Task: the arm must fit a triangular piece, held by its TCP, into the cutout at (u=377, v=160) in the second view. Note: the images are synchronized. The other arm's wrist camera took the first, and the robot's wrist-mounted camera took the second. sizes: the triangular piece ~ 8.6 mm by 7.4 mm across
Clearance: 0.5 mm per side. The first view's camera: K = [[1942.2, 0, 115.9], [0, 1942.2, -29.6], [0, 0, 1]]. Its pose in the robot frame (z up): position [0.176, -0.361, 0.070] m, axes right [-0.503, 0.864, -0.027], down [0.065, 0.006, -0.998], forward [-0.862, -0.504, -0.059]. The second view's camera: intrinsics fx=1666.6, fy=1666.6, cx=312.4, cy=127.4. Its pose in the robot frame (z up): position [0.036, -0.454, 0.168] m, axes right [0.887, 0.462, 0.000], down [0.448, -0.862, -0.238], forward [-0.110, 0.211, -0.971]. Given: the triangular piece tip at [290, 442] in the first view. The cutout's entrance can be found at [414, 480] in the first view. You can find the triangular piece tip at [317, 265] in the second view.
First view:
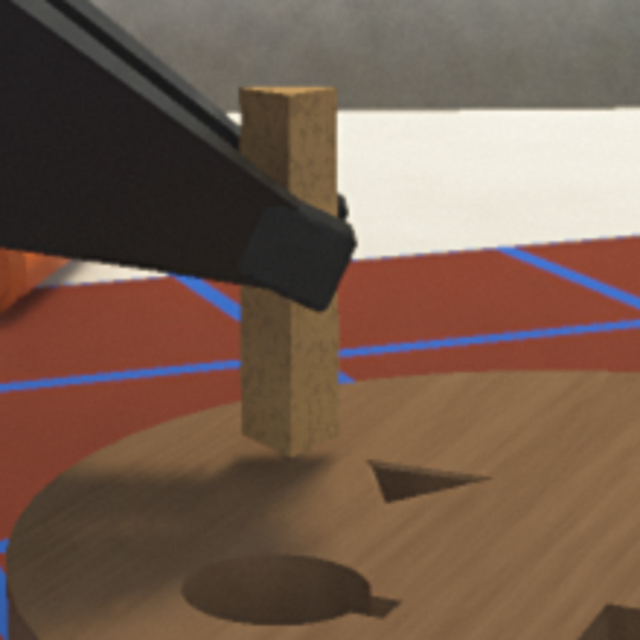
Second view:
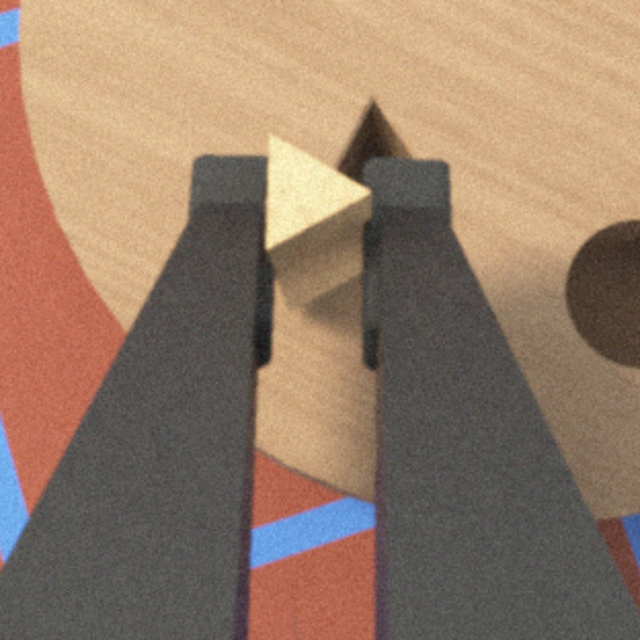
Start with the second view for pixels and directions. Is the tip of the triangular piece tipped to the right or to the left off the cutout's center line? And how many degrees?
right, 2°
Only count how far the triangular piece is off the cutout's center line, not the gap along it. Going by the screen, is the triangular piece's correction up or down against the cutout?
The correction is up on the screen.
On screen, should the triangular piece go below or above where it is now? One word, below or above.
above
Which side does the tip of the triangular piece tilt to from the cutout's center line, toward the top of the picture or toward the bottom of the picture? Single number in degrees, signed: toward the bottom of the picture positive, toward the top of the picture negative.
1
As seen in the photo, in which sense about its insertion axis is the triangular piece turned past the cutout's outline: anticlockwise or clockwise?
anticlockwise
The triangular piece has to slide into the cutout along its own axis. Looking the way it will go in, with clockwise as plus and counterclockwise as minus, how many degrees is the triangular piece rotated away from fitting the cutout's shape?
-26°
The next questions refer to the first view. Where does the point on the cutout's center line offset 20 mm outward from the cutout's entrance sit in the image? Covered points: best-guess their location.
[409, 243]
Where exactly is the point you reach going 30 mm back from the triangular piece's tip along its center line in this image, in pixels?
[288, 97]
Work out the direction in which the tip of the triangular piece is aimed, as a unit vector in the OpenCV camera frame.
[0.01, 1.00, 0.02]
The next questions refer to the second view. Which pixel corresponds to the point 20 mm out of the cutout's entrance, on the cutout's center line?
[386, 106]
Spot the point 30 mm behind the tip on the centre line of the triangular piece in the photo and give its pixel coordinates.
[302, 193]
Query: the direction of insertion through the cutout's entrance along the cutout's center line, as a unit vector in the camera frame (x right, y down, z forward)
[0.00, 0.24, 0.97]
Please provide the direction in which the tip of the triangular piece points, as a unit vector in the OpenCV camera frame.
[0.04, 0.26, 0.97]
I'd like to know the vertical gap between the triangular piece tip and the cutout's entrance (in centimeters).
0.16 cm
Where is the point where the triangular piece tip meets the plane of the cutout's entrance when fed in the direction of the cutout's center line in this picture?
[317, 268]
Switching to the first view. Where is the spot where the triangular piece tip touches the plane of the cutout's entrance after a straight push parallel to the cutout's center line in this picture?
[290, 460]
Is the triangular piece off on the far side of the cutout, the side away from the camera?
Yes
